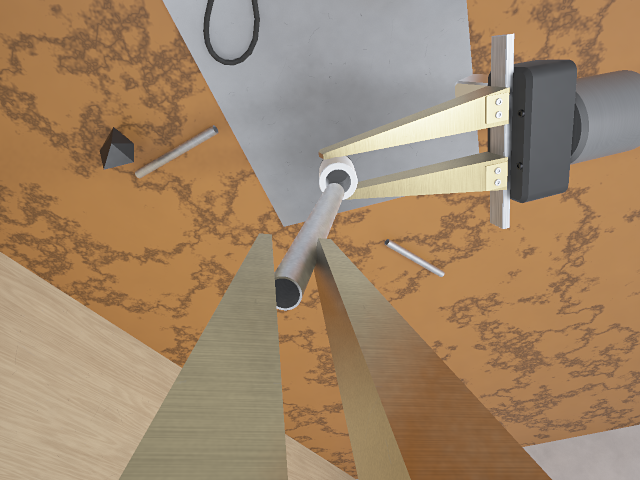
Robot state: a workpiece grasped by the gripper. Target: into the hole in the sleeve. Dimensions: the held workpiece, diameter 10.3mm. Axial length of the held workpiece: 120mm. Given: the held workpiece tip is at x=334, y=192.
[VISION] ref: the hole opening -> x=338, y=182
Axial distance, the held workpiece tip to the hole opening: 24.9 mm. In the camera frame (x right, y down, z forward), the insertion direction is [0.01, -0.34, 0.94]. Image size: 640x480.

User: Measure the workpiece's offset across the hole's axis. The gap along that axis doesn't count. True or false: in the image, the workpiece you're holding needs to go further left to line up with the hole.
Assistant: False
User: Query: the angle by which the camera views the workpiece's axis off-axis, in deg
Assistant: 15
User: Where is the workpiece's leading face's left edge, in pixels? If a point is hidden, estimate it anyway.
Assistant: x=324, y=192
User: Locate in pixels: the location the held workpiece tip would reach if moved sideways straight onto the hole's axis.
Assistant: x=339, y=192
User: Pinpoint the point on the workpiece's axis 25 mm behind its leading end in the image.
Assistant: x=328, y=205
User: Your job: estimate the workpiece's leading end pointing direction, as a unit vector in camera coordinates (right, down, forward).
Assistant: [0.15, -0.33, 0.93]
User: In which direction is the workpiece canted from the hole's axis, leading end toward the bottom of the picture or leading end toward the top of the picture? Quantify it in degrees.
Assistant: 1 degree down
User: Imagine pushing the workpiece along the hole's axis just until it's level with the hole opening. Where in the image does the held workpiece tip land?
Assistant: x=333, y=182
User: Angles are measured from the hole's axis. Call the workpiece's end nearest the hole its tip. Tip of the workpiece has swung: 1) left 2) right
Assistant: 2
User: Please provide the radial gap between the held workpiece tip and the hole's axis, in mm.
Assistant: 3
